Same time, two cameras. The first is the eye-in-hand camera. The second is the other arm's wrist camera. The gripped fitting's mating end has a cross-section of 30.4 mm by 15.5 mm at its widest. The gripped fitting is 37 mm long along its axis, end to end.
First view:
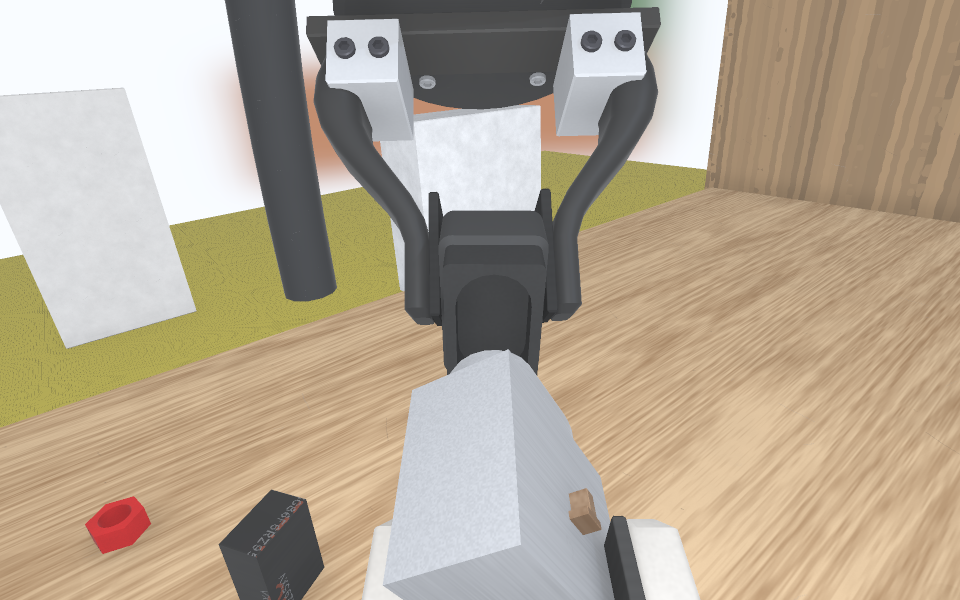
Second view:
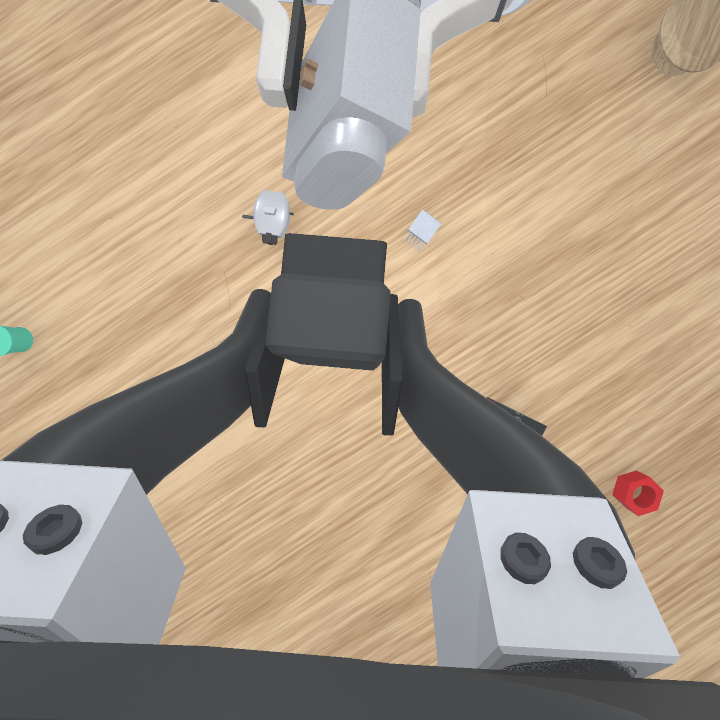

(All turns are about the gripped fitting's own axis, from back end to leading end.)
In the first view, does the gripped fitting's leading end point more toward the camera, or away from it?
away
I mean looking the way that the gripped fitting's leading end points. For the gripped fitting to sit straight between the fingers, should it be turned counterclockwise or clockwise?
clockwise
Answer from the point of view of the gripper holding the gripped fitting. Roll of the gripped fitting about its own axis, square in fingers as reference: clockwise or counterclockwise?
counterclockwise
